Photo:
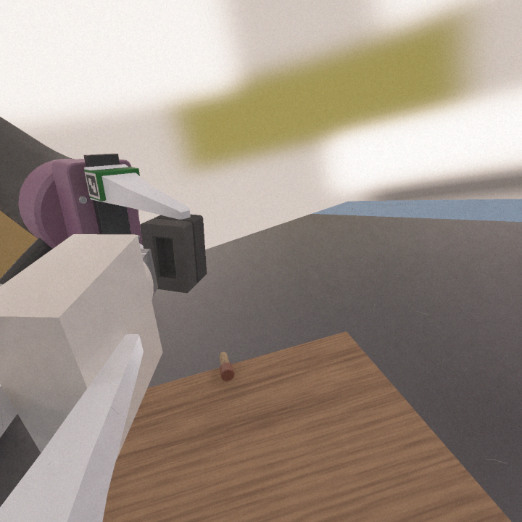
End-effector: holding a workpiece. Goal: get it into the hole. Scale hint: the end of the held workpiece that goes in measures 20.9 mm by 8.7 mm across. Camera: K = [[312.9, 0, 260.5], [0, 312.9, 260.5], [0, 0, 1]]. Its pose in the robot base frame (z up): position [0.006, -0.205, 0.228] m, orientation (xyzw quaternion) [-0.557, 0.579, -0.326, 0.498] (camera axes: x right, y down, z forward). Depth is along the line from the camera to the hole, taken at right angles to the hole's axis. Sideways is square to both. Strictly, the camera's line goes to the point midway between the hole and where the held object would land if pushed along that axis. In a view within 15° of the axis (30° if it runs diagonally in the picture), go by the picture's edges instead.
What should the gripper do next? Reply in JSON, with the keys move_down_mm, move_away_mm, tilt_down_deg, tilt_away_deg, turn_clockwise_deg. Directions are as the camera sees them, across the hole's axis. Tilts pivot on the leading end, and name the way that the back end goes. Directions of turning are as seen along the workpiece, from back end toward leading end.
{"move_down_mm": 1.8, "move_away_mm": -2.6, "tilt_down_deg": -12, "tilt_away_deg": 7, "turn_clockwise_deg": 0}

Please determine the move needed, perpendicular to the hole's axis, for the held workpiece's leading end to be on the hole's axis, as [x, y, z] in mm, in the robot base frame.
[-0.5, -3.1, -0.7]

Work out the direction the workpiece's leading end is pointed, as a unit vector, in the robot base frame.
[0.98, 0.03, 0.18]

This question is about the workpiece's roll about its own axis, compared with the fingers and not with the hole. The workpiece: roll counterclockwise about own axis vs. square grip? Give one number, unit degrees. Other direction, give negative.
0

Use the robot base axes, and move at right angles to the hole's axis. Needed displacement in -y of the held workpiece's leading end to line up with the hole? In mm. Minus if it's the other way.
3

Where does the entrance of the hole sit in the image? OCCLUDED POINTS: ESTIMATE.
(165, 259)

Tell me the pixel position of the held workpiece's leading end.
(145, 267)

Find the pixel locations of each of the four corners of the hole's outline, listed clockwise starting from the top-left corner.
(154, 238), (171, 239), (175, 279), (159, 277)

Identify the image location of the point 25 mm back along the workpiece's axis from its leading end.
(122, 299)

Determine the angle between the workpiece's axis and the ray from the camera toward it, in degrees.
37

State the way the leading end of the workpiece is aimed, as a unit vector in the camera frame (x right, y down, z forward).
[0.04, -0.48, 0.88]

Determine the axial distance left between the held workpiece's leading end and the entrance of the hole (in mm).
12

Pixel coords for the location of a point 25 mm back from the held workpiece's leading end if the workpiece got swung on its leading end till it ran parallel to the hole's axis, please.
(108, 293)

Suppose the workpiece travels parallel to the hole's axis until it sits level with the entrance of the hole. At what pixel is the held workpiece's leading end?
(159, 258)
